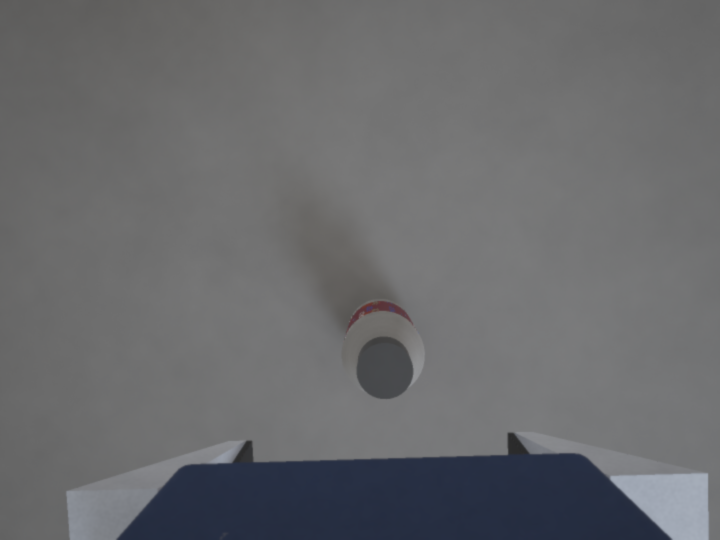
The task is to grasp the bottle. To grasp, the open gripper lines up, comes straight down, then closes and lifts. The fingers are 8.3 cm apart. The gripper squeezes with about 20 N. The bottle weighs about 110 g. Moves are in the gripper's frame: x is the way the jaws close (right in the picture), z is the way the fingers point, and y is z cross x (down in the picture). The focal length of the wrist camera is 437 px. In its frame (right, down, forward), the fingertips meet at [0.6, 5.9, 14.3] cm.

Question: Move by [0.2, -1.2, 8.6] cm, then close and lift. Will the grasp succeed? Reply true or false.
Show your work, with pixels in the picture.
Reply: Open fingertips: [300, 354] and [459, 348]
Their height above the table: 9.6 cm
Way in: clear.
The fingers overlap it by 1.4 cm from their tips.
Width at the pads: 2.7 cm
Once gripped, the pads press on it about 10° from head-on.
Weight: about 110 g
Center of mass: [381, 344], 0.7 cm horizontally from the middle of where it's gripped
The pads can hold that.
Answer: true

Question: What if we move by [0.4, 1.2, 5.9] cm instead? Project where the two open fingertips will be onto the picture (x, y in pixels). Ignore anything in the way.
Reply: [298, 419] and [477, 413]

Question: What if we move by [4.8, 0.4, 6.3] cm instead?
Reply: [390, 396] and [568, 391]

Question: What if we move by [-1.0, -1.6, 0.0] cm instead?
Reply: [219, 405] and [473, 396]
